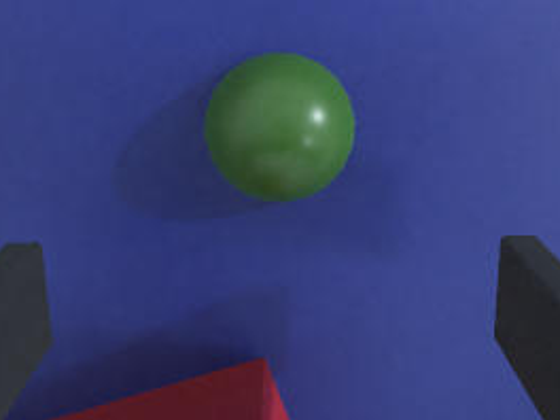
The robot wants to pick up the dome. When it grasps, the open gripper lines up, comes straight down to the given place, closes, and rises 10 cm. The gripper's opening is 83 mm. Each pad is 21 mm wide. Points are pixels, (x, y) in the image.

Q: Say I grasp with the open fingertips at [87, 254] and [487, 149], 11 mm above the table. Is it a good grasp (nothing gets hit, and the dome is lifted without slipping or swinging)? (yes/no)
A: no
